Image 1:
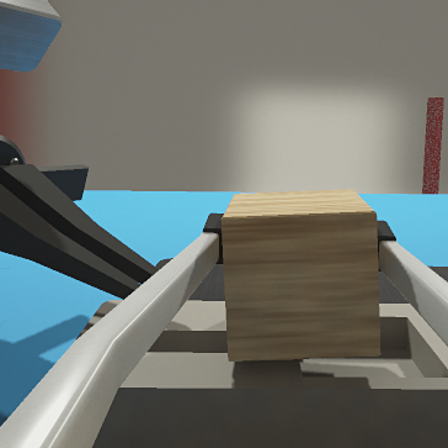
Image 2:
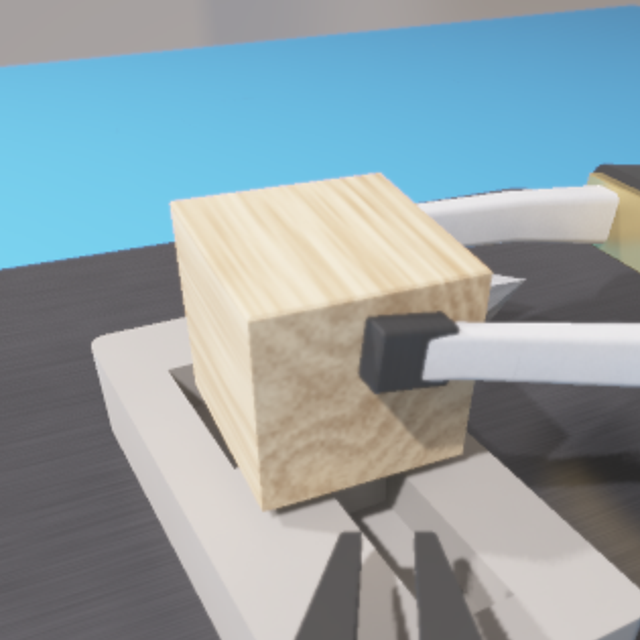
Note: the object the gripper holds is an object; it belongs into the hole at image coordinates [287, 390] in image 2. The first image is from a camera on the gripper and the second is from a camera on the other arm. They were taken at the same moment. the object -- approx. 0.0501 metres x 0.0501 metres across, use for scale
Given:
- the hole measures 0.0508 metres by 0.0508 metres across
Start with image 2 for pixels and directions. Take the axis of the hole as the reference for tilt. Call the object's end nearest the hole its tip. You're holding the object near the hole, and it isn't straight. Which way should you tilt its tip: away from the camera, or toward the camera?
toward
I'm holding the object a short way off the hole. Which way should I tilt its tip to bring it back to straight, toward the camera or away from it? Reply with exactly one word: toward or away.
toward
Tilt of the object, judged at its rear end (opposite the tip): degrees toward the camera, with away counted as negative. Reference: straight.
4°
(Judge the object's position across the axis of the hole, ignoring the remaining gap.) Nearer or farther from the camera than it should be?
nearer
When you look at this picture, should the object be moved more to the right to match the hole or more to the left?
left
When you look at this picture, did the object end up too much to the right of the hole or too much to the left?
right
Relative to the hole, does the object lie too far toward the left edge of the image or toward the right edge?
It lies too far toward the right edge.
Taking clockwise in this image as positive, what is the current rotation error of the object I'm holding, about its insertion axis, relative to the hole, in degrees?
+4°
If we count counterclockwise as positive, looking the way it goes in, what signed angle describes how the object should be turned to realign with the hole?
4°
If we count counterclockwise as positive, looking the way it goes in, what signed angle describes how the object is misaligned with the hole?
-4°
